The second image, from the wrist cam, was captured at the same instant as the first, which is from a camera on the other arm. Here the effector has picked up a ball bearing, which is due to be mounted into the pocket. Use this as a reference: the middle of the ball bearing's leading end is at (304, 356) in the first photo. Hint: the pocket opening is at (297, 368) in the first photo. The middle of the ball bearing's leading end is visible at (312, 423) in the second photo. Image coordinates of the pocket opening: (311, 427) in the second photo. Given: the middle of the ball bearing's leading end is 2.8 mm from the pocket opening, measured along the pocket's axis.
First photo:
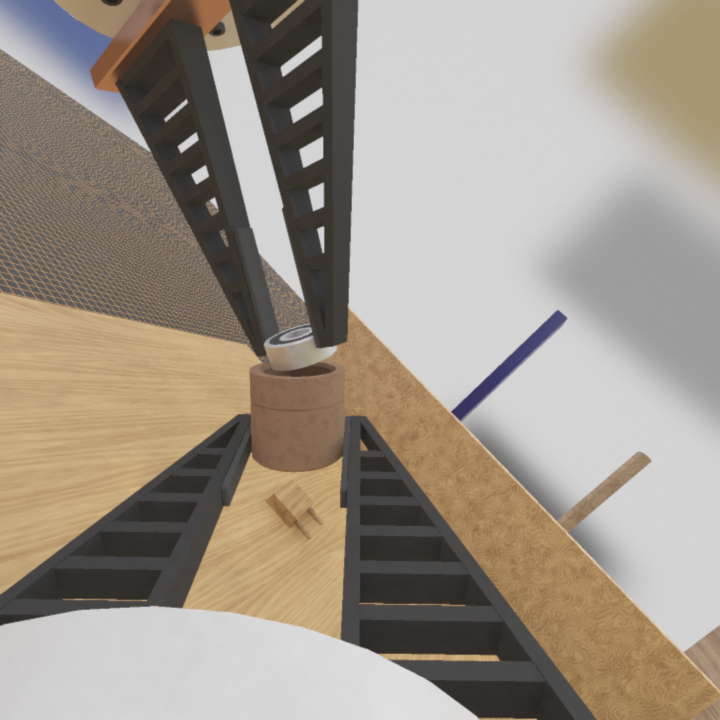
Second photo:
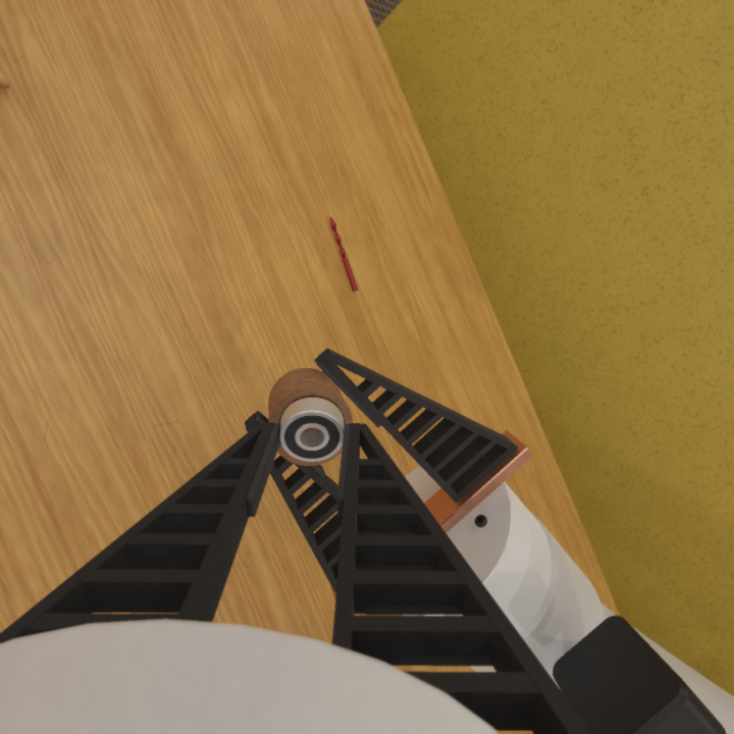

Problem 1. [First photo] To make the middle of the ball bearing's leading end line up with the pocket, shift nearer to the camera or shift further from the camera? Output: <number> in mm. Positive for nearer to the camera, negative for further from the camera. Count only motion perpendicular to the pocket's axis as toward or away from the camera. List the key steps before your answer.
The first photo: leading end at (304, 356), pocket at (297, 368)
The second photo: leading end at (312, 423), pocket at (311, 427)
Let g be the gap along the axis, d the offset away from the first photo's camera, and s the offset to the right in the first photo
s ≈ 1.7 mm
In the first photo it looks 3.0 mm out along the axis: 0.98 g + 0.21 d = 3.0
In the second photo it looks -1.0 mm out along the axis: 0.37 g - 0.76 d - 0.54 s = -1.0
Solving: g = 2.8 mm, d = 1.4 mm
Answer: 1.4
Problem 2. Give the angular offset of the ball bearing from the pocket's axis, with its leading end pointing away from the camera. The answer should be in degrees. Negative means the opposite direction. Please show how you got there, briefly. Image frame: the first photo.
If it were straight, the ball bearing would be seen about 80° from end-on
It's seen about 74° from end-on
Its back end leans 80 - 74 = 6° nearer to the camera, so its leading end points further from the camera
Answer: 6
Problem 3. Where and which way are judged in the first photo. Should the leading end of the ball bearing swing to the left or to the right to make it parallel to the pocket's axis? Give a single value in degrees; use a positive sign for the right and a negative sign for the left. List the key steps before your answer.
Leading end at (304, 356)
10 mm back along its center line: (292, 321)
If it were straight, that would be at (304, 319)
The difference has a component of 11.0 px to the left
At about 3.88 px/mm, that's 11.0 / 3.88 = 2.8 mm
Its back end leans asin(2.8 / 10) = 16° that way, so its leading end points to the right
Answer: -16
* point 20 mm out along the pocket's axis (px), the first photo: (297, 291)
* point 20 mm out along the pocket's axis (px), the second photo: (319, 455)
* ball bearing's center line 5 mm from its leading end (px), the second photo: (312, 434)
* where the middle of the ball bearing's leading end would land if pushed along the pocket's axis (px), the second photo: (311, 420)
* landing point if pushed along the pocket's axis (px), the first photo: (304, 367)
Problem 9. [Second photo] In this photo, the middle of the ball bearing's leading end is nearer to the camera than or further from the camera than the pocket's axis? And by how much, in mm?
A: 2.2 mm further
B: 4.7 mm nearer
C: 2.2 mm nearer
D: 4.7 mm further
C
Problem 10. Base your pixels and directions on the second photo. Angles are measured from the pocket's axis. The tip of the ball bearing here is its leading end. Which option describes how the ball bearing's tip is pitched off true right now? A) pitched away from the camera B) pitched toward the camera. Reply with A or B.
B
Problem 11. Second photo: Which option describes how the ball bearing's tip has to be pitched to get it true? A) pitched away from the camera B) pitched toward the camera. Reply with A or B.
A
